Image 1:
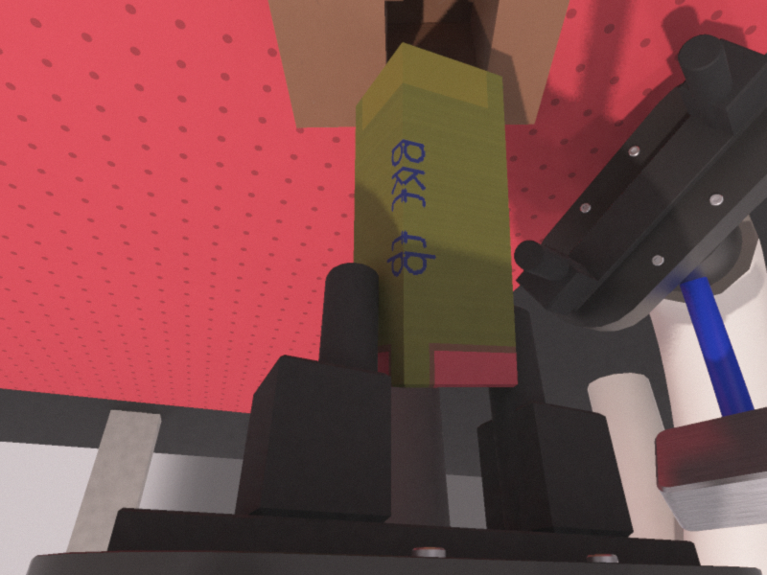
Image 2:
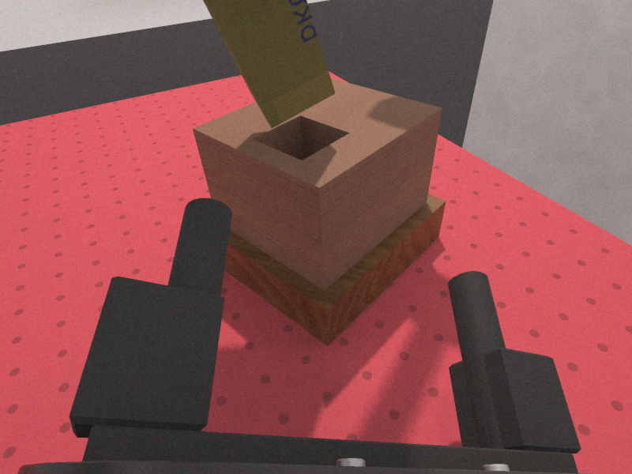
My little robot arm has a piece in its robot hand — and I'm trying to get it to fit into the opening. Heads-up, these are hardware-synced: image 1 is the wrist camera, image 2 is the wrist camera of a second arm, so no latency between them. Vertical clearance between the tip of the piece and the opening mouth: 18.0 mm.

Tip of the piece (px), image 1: (425, 89)
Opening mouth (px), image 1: (438, 54)
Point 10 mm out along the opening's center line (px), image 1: (439, 74)
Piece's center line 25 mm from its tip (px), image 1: (426, 172)
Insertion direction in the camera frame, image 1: [0.00, -0.84, 0.53]
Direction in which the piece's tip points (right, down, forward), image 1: [0.00, -0.98, 0.19]
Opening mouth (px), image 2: (301, 135)
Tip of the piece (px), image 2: (291, 94)
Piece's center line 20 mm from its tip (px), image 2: (274, 52)
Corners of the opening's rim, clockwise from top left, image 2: (252, 138), (300, 115), (349, 132), (301, 160)
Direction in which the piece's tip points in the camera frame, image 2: [0.29, 0.52, 0.80]
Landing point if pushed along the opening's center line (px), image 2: (294, 132)
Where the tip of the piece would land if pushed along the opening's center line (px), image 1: (422, 52)
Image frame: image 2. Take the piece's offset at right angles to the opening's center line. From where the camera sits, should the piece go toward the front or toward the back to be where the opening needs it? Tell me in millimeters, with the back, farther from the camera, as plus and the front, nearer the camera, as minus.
-4 mm
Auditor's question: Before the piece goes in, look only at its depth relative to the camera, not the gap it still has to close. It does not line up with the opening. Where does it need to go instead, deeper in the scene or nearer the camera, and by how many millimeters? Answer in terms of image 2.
Nearer the camera, 4 mm
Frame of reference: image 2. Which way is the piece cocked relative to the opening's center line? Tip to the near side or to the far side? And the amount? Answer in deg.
15° to the far side
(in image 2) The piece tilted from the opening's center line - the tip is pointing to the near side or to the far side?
Far side
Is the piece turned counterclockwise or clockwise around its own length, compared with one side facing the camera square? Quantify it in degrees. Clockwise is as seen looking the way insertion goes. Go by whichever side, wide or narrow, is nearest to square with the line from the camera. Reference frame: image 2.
7° counterclockwise
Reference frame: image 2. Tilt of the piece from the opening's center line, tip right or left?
Right
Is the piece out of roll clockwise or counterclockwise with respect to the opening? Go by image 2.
Clockwise
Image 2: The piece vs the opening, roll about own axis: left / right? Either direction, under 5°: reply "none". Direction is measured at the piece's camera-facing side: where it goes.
Left
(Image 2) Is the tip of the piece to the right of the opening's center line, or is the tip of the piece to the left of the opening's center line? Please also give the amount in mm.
3 mm left
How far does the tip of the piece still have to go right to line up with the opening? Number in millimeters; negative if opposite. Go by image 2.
3
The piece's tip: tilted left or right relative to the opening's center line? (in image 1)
Right
